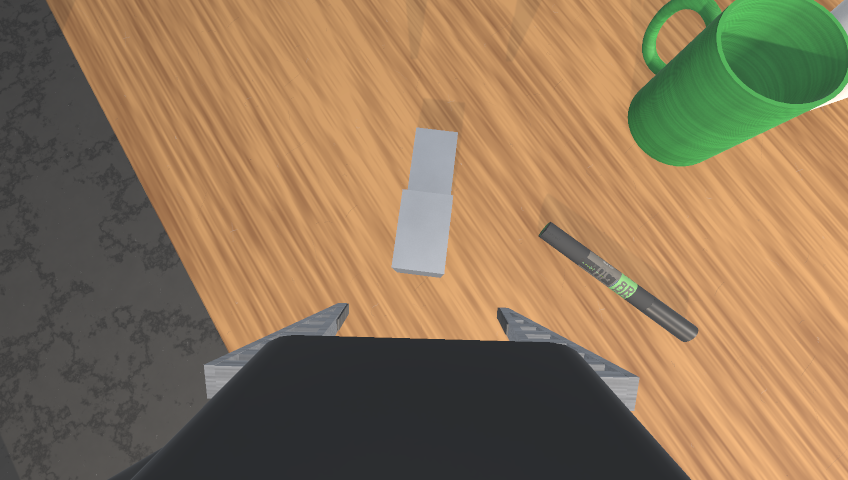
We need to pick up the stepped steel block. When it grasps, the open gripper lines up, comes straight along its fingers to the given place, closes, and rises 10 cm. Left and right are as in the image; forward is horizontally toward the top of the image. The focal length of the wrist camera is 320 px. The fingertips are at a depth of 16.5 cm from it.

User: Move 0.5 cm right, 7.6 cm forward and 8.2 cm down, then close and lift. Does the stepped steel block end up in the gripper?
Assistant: Yes

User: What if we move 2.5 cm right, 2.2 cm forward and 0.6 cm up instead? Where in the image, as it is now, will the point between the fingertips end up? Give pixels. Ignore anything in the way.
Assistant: [472, 267]

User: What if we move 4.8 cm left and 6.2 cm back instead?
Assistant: [323, 443]

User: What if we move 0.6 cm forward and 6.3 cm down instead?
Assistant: [423, 297]

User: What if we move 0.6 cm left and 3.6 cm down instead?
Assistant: [413, 307]
